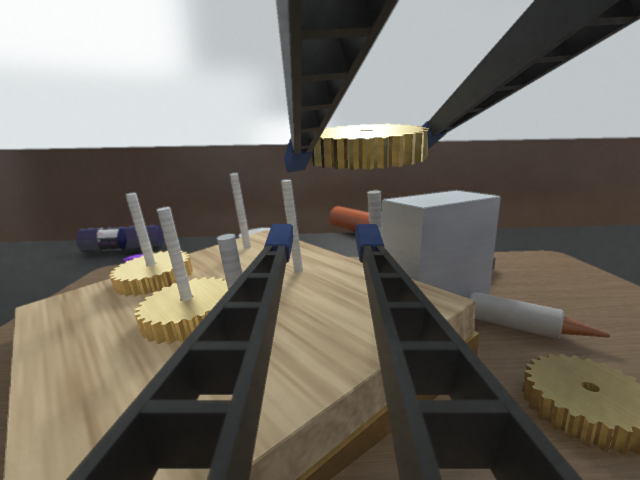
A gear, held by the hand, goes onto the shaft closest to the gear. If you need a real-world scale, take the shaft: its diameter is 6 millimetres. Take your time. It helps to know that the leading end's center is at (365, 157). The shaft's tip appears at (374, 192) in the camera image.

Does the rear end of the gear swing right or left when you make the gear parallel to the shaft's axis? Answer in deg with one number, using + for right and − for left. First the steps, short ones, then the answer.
Leading end at (365, 157)
10 mm back along its center line: (365, 133)
If it were straight, that would be at (364, 133)
The difference has a component of 1.4 px right
At about 2.4 px/mm, that's 1.4 / 2.4 = 0.6 mm
Its rear end leans asin(0.6 / 10) = 3° that way, so its leading end points left
Final answer: -3
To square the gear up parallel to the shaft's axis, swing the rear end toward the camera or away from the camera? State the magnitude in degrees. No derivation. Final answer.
Away, 3°
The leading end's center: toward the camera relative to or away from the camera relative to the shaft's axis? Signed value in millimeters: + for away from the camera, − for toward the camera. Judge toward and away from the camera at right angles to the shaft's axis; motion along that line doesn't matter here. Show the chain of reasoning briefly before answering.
Leading end at (365, 157), shaft at (374, 192)
Gap along the axis ≈ 16.3 mm
Pushed straight on, it lands at (367, 194)
Its miss has a component of 2.1 px toward the camera
Scale that way ≈ 0.49 px/mm
Offset = 2.1 / 0.49 = 4.3 mm
Final answer: -4.3
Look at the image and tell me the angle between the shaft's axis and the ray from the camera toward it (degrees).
78°
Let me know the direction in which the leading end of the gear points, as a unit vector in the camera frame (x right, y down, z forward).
[0.05, 0.92, 0.38]
